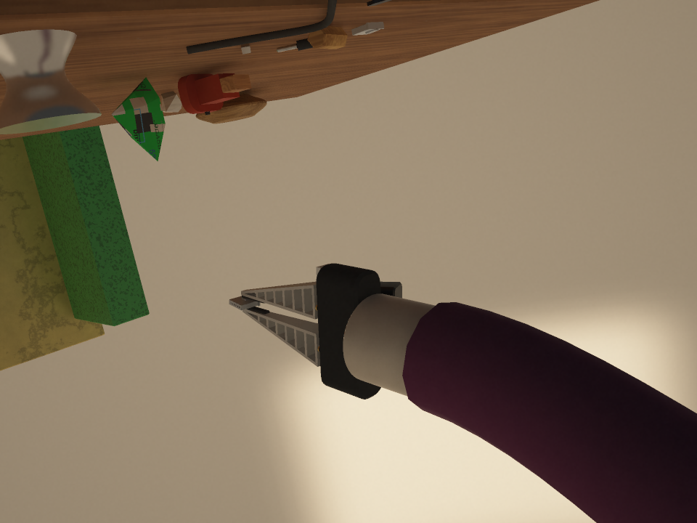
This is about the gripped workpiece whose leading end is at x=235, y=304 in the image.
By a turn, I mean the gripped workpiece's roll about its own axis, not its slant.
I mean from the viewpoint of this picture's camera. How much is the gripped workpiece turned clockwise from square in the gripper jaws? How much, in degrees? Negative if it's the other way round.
8
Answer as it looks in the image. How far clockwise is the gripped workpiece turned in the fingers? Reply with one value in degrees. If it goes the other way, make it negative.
8
